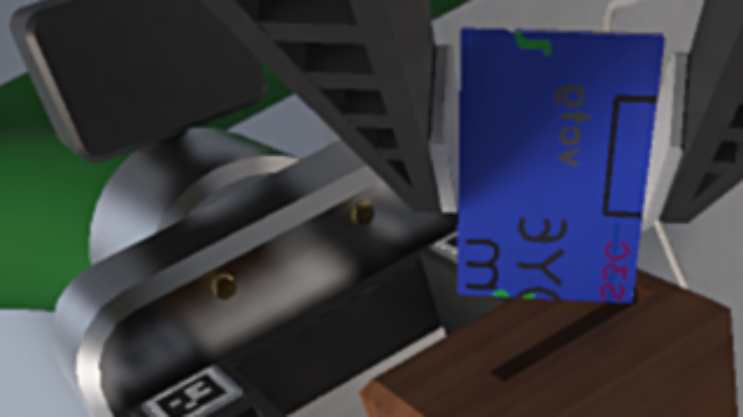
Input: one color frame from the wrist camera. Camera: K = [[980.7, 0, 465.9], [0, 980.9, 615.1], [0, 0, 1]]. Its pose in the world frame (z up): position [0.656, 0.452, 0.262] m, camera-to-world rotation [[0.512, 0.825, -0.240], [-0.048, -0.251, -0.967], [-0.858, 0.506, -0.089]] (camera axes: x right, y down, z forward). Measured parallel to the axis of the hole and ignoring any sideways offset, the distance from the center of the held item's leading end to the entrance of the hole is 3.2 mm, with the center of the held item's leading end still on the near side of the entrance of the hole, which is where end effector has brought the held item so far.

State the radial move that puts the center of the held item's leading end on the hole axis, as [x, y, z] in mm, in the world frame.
[5.2, 3.1, -0.3]

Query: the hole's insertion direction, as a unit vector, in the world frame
[0.52, -0.85, 0.07]

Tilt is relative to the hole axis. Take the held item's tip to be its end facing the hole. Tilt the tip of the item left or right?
Right

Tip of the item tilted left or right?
Left

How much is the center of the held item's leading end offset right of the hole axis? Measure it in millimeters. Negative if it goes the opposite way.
-3

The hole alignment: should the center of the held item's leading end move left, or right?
right

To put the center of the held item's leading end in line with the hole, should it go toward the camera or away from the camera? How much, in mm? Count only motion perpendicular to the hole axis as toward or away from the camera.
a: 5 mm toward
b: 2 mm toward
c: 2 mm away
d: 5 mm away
a

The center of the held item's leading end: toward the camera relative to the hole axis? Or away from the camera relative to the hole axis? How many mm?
away, 5 mm

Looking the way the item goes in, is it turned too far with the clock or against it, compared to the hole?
With it

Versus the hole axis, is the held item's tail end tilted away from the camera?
yes

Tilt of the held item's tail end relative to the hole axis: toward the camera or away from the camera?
away

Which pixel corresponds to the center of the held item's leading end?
(544, 296)

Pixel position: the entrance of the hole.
(571, 332)

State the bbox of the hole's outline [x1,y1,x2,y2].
[488, 285, 653, 382]

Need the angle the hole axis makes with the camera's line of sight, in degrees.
60 degrees

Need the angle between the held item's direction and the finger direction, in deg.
52 degrees

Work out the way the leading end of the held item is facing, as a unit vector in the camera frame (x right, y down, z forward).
[-0.01, 0.76, 0.65]

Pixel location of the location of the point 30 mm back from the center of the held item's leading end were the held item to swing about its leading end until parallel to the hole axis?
(495, 65)

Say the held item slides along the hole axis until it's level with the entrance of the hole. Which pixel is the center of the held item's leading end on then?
(548, 316)
